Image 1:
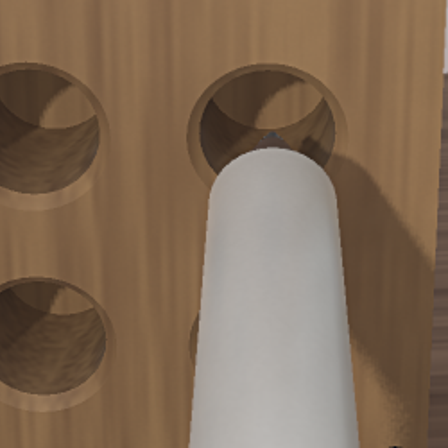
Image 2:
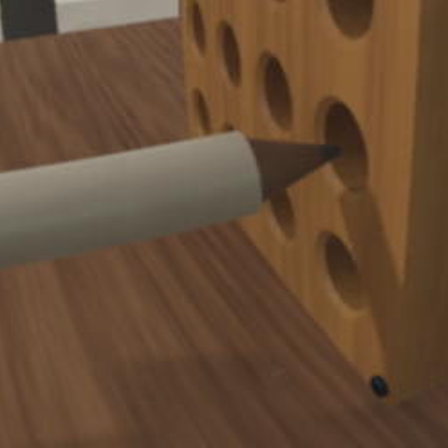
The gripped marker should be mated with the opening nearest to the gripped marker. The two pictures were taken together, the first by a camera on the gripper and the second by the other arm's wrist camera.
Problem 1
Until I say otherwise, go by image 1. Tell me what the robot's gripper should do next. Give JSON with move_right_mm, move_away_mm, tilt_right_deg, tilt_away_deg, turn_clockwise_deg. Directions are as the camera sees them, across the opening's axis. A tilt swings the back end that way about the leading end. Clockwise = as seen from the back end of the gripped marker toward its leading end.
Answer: {"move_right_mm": -0.8, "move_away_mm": 0.4, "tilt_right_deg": 0, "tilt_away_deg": 0, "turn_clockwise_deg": 0}
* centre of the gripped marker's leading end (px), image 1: (272, 136)
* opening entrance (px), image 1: (267, 138)
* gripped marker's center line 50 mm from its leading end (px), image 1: (273, 299)
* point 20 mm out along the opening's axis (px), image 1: (267, 194)
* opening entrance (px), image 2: (339, 149)
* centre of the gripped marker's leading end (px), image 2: (340, 149)
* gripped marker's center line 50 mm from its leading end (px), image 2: (129, 197)
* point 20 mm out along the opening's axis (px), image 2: (261, 168)
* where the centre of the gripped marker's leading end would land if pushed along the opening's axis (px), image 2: (340, 149)
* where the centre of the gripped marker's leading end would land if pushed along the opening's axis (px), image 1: (272, 136)
